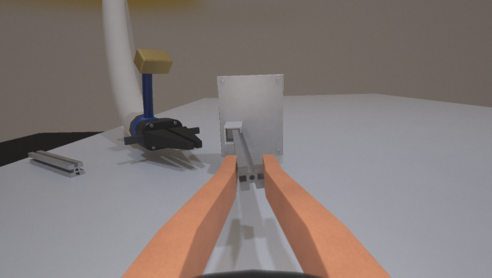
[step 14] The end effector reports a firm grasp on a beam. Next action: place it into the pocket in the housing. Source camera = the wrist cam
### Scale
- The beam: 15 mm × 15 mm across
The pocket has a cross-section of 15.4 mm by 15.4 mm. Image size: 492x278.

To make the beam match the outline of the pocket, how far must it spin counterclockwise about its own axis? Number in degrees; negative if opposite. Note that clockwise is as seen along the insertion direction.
-4.7
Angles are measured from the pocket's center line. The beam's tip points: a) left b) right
a
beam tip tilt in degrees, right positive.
-5.1
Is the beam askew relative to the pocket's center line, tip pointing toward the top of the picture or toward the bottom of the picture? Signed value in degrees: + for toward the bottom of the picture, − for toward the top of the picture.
0.7
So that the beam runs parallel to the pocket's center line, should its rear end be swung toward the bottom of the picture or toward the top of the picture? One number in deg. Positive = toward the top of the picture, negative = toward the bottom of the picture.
-0.7
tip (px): (240, 136)
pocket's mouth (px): (233, 135)
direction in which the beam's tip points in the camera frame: [-0.08, -0.21, 0.97]
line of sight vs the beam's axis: 12.6°
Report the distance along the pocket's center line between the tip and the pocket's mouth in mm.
Hard to tell from nearly end-on: about 1 to 28 mm. A side view would settle it.
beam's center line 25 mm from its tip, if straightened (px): (239, 142)
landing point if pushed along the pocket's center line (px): (240, 135)
